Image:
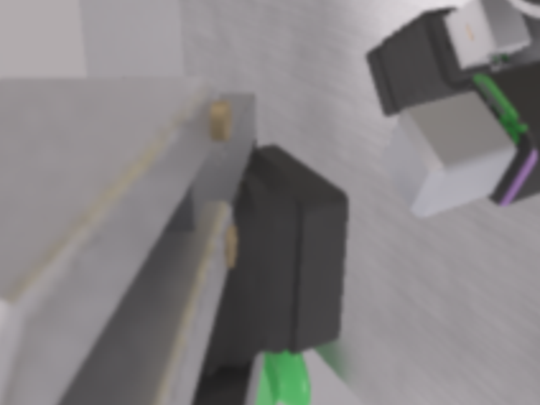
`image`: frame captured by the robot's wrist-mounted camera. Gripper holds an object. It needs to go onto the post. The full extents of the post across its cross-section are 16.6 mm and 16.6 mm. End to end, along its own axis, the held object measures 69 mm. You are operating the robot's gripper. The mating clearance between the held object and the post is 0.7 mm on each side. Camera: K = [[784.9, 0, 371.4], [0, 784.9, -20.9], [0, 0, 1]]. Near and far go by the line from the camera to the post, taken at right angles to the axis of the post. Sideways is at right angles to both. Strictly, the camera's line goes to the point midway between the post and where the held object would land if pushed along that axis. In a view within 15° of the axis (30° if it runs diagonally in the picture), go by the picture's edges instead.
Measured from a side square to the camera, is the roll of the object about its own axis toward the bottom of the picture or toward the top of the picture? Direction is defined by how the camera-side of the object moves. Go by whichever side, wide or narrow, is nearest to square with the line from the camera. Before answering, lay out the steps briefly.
Across its leading end, its midline runs from (300, 304) to (309, 165)
Square to the camera, that would run from (321, 314) to (289, 162)
So it's rolled about 31° toward the bottom of the picture
Answer: Down

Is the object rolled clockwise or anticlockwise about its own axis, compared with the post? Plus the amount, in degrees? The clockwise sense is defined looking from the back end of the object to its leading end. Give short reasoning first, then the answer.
Across its leading end, its midline runs from (300, 304) to (309, 165)
Matched to the post, that would run from (282, 277) to (329, 190)
So it's rolled about 31° anticlockwise
Answer: 31° anticlockwise

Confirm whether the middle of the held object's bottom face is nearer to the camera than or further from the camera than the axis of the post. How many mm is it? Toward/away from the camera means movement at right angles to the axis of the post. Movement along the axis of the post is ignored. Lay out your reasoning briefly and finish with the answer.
Leading end at (304, 236), post at (403, 165)
Gap along the axis ≈ 25.9 mm
Pushed straight on, it lands at (424, 196)
Its miss has a component of 10.8 px nearer to the camera
Scale that way ≈ 2.65 px/mm
Offset = 10.8 / 2.65 = 4.1 mm
Answer: 4.1 mm nearer

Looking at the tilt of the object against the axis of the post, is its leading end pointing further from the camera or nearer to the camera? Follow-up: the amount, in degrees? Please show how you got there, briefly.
Leading end at (304, 236)
10 mm back along its center line: (253, 249)
If it were straight, that would be at (251, 253)
The difference has a component of 2.0 px nearer to the camera
At about 2.0 px/mm, that's 2.0 / 2.0 = 1.0 mm
Its back end leans asin(1.0 / 10) = 6° that way, so its leading end points further from the camera
Answer: 6° further

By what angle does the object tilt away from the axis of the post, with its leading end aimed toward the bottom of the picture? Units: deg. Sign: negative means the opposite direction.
3
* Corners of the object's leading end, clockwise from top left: (272, 140), (351, 194), (340, 344), (265, 271)
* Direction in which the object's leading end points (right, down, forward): [0.81, -0.03, 0.58]
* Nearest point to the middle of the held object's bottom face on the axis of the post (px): (286, 200)
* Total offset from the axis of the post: 7.9 mm
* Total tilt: 6°
